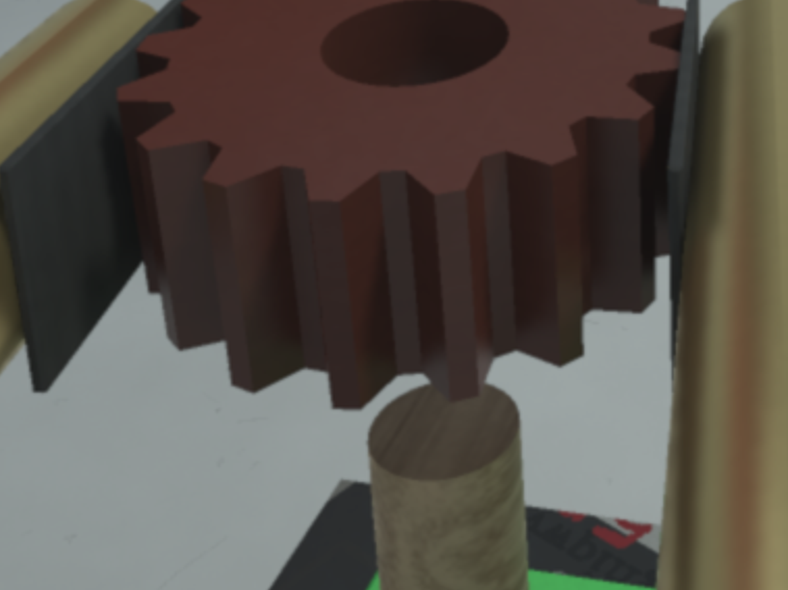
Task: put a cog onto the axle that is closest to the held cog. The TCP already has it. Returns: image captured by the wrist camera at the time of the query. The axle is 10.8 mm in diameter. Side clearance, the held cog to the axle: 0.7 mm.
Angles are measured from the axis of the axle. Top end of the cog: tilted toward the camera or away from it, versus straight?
Toward

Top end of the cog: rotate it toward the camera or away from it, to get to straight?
Away
